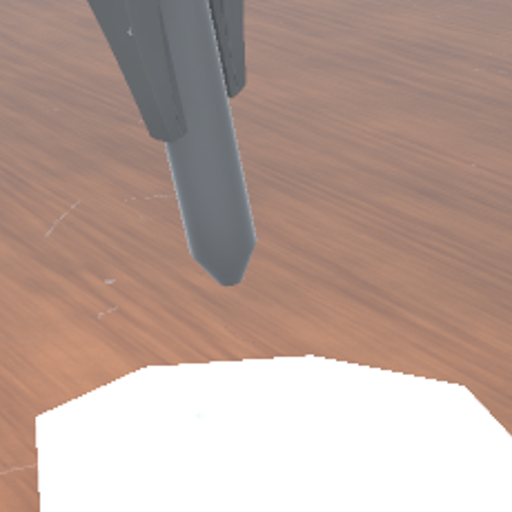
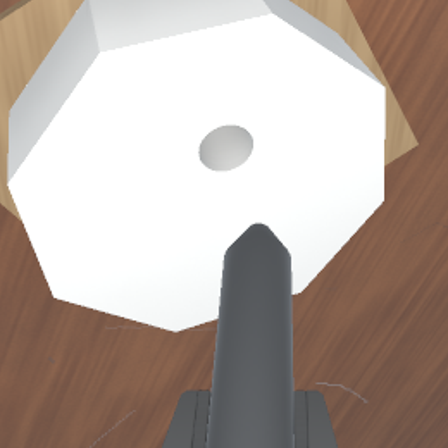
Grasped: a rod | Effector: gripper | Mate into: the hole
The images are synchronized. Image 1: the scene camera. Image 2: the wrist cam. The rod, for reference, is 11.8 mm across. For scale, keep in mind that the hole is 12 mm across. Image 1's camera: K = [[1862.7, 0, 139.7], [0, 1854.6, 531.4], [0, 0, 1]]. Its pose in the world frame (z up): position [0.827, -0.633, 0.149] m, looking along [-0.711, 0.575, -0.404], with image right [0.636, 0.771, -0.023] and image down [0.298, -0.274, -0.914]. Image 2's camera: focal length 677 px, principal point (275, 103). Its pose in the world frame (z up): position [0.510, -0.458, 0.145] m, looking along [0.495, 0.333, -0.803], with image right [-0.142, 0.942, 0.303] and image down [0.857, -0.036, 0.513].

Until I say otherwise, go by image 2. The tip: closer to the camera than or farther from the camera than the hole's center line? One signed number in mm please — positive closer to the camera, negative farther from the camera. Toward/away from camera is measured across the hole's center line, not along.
-1
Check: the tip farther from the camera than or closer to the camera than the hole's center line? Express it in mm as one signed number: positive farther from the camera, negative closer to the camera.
1
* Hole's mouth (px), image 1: (229, 415)
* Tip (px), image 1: (230, 279)
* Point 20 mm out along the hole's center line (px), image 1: (228, 309)
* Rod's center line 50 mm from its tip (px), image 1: (172, 13)
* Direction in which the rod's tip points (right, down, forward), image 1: [0.21, 0.77, 0.61]
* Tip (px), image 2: (258, 231)
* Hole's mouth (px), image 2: (226, 148)
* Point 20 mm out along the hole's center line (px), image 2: (252, 208)
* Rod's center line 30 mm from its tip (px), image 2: (252, 378)
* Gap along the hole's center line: 26 mm
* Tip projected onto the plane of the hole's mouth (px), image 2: (224, 151)
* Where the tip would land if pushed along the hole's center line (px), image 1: (231, 416)
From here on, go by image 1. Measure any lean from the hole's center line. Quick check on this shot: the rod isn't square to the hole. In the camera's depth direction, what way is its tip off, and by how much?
Away from the camera, 15°
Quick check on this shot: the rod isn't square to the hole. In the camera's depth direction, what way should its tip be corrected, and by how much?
Toward the camera, 15°
